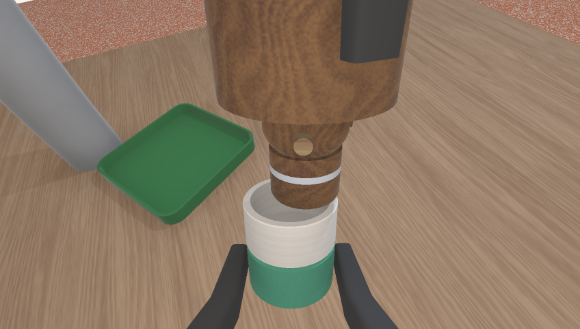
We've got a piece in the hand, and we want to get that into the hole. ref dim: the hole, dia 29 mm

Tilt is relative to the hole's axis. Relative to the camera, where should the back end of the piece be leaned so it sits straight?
Away from the camera
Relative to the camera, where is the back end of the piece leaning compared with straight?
Toward the camera
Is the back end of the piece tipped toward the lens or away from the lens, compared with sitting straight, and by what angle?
Toward the lens, 2°
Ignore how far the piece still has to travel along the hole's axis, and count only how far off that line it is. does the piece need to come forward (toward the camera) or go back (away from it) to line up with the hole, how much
forward, 4.6 mm
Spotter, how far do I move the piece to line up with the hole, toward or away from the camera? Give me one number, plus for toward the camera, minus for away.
+4.6 mm
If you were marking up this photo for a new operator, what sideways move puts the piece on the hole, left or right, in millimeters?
Left, 5.4 mm
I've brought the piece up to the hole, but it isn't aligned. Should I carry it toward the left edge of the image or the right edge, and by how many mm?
The left edge, 5.4 mm
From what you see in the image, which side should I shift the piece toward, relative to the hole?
The left
